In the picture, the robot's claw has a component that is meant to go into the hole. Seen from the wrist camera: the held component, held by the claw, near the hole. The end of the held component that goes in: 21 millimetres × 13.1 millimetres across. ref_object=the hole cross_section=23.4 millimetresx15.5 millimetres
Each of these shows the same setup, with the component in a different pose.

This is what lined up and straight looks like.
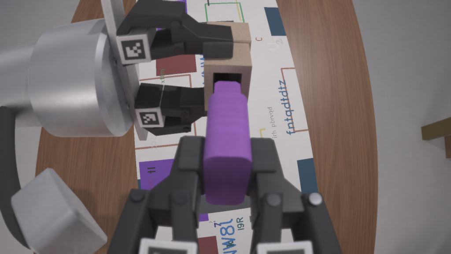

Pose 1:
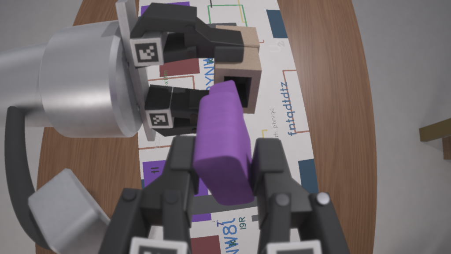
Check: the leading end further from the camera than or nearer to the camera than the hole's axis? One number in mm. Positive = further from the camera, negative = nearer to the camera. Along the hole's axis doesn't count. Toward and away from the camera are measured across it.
-4
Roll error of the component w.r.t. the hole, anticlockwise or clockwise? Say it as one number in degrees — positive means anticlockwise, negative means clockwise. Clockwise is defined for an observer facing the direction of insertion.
18
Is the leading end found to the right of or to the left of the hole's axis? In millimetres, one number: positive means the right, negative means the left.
-5
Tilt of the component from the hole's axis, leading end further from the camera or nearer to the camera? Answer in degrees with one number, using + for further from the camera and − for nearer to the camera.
0
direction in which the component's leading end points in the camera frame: [0.01, -0.74, 0.68]

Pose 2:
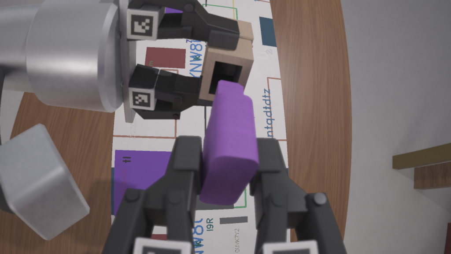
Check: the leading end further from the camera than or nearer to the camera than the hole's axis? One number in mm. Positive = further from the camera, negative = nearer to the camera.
3
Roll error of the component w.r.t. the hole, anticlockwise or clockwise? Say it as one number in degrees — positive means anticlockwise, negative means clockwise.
-1
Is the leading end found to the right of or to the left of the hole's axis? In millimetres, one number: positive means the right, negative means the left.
1
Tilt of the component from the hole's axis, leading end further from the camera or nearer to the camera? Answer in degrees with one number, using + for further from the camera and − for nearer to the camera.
-2
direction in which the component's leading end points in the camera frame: [0.01, -0.74, 0.67]

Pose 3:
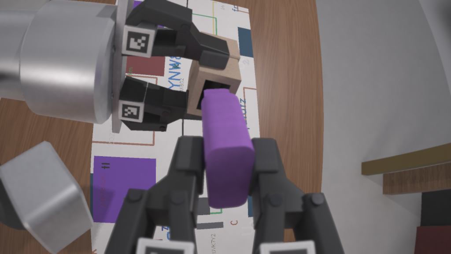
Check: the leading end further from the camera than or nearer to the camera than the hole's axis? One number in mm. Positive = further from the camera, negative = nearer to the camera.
-5
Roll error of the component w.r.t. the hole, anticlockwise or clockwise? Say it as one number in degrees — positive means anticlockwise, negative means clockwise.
16
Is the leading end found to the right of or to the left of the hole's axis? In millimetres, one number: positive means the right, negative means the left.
1
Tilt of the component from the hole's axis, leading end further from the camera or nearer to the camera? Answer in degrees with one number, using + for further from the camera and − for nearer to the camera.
4
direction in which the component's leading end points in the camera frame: [-0.12, -0.64, 0.76]

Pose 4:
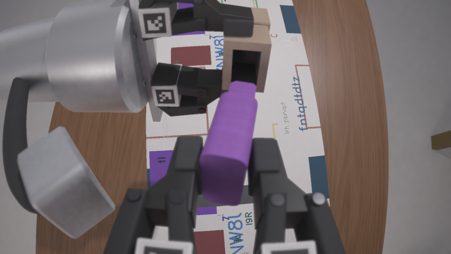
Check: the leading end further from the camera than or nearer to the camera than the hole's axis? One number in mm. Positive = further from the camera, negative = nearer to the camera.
9
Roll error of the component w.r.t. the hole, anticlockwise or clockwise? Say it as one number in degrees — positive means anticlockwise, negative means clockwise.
0
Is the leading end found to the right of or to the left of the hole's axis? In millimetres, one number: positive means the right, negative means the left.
-1
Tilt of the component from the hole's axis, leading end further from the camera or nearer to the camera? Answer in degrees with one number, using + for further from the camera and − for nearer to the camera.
-1
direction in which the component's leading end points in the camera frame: [0.21, -0.73, 0.65]

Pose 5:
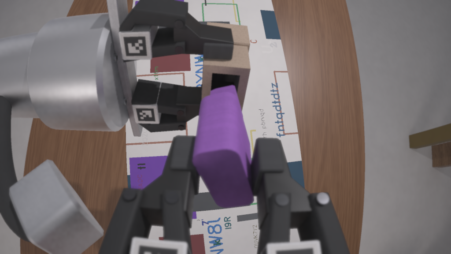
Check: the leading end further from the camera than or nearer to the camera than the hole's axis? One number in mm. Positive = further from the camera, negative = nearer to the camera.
1
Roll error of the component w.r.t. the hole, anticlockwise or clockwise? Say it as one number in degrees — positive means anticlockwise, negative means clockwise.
20
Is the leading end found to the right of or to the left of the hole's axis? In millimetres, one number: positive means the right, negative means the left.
2
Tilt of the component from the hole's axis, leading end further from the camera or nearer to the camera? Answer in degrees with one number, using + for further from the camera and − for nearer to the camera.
5
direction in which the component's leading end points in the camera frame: [0.02, -0.68, 0.74]

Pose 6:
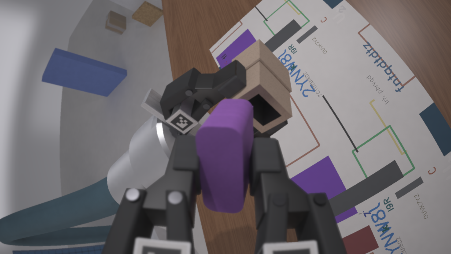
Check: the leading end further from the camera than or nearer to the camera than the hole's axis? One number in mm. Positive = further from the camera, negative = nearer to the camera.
-3
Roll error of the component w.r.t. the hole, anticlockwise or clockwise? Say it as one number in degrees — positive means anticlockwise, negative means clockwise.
-38
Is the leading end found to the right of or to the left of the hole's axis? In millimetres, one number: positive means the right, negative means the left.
-11
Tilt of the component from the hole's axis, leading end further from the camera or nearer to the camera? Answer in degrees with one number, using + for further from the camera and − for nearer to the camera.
23
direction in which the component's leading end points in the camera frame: [0.22, -0.39, 0.89]

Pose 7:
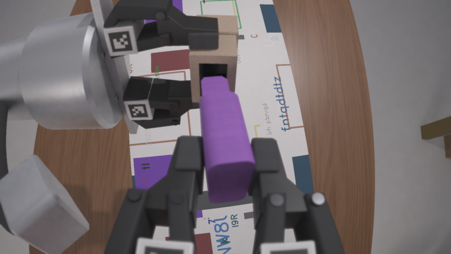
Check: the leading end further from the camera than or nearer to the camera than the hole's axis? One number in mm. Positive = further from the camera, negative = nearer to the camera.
0
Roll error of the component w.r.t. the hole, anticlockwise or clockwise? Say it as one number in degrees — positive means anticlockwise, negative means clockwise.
0
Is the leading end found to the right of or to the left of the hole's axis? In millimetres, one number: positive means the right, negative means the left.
0
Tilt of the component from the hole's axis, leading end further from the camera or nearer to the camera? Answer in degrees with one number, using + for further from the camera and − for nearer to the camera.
-5
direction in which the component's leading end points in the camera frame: [-0.14, -0.79, 0.60]
